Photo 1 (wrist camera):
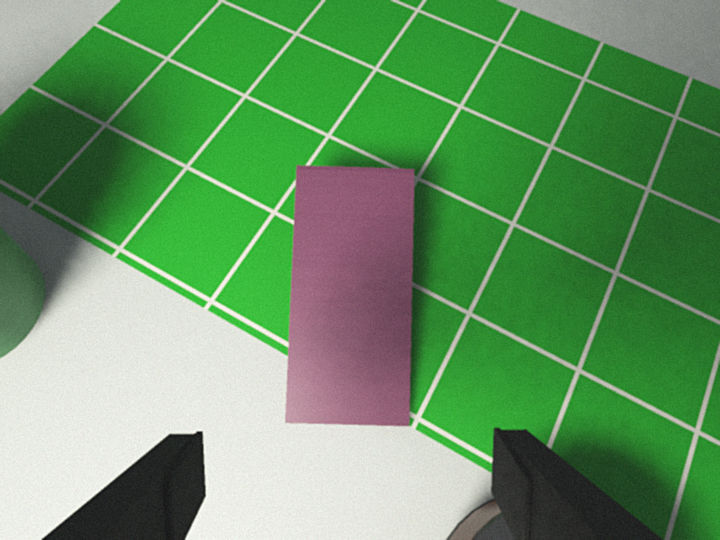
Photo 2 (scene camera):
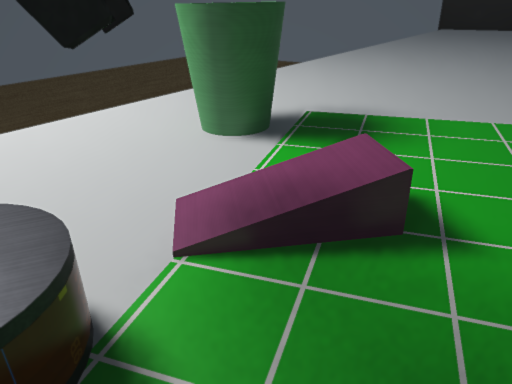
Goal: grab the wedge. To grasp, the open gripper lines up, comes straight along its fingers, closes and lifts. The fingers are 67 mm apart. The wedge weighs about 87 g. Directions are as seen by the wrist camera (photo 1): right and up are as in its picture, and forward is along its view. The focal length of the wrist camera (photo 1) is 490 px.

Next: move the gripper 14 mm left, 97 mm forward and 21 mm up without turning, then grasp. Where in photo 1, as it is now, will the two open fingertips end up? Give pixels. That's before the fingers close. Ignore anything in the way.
(243, 326) and (398, 325)

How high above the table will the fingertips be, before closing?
8 mm

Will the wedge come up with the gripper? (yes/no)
no

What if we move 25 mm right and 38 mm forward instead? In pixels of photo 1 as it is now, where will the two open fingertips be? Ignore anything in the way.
(324, 414) and (538, 412)
